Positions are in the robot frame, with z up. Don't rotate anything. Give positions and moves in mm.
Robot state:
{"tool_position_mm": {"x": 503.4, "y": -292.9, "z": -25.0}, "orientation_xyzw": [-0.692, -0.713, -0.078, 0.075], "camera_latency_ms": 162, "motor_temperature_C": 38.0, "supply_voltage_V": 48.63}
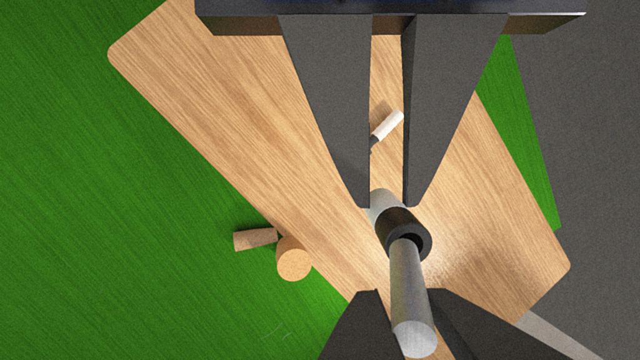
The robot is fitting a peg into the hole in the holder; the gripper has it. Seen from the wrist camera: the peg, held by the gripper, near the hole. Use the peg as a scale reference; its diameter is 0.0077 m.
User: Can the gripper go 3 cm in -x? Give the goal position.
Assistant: {"x": 473.4, "y": -292.9, "z": -25.0}
